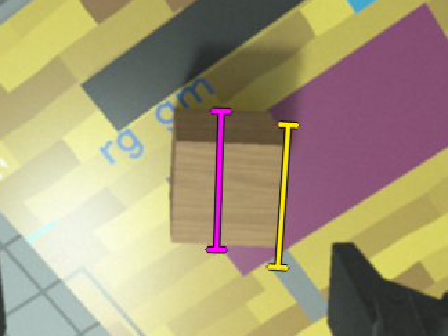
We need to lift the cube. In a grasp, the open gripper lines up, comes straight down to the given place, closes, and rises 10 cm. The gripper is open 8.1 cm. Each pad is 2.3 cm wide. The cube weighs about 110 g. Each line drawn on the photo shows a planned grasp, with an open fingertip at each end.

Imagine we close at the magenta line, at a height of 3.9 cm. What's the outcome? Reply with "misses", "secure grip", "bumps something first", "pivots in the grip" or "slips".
secure grip
